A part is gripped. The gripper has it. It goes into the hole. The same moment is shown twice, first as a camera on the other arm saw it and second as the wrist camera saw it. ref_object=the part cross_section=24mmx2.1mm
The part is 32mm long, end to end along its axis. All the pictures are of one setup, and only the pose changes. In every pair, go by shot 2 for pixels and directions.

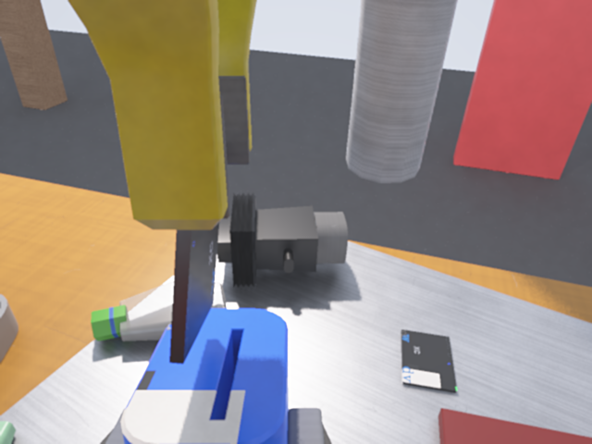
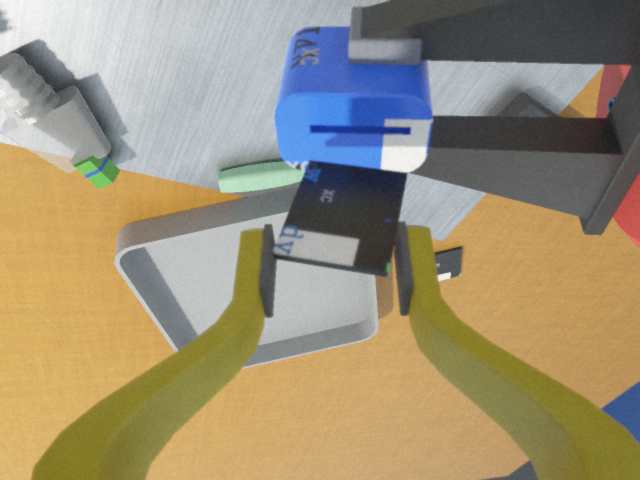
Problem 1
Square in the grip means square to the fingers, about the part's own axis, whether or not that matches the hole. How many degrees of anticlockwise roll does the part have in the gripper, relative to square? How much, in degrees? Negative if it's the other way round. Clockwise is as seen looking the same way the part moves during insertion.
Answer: -0.9
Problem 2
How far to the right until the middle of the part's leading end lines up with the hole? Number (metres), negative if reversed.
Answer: 0.0001
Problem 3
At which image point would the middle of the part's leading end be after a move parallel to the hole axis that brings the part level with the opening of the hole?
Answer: (358, 147)
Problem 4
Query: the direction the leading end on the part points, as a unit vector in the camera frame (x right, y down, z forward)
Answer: [0.23, -0.70, 0.68]

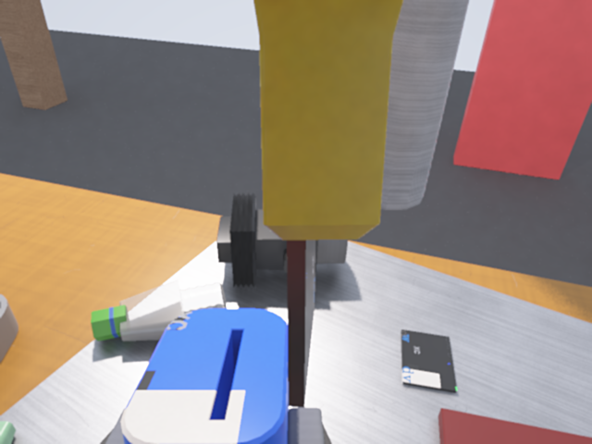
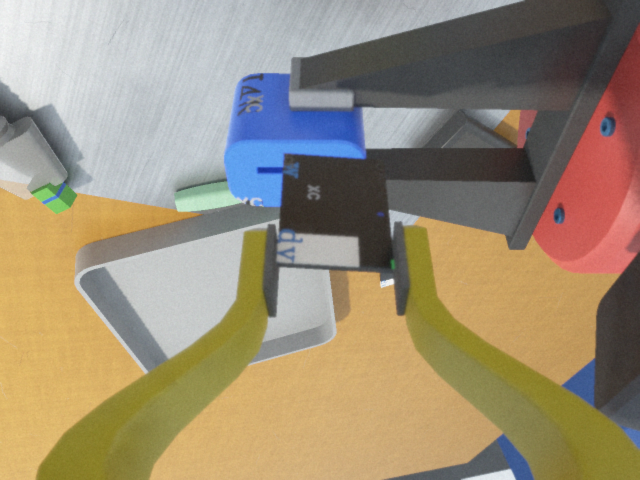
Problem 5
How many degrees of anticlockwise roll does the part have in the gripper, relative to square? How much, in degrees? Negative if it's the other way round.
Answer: -7.3
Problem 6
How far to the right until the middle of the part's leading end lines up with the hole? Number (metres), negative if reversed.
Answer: -0.0080
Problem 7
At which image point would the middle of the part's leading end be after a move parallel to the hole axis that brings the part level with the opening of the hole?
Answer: (333, 133)
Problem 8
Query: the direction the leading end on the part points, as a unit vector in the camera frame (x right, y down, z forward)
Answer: [0.00, -0.79, 0.62]
